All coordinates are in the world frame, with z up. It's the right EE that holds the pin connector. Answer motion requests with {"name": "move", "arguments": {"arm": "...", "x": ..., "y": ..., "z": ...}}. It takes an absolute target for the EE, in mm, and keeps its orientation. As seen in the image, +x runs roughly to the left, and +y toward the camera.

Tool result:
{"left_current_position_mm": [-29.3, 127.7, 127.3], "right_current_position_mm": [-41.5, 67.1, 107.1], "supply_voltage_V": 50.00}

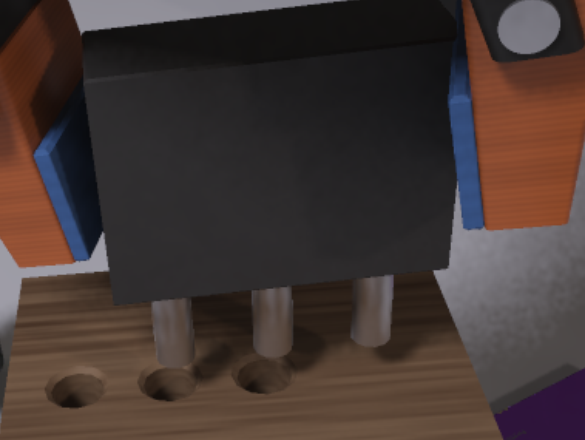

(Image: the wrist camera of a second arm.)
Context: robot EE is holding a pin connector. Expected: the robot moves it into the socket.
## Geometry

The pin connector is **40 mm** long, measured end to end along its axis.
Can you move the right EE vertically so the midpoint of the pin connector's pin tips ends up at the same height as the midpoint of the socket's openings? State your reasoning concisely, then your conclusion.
Now at [-41.5, 67.1, 107.1]
Move by [0.0, 0.0, -5.3]
x: -41.5 + 0.0 = -41.5
y: 67.1 + 0.0 = 67.1
z: 107.1 - 5.3 = 101.8
Answer: {"name": "move", "arguments": {"arm": "right", "x": -41.5, "y": 67.1, "z": 101.8}}
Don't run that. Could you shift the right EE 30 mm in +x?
{"name": "move", "arguments": {"arm": "right", "x": -11.5, "y": 67.1, "z": 107.1}}
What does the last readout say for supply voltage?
50.00 V
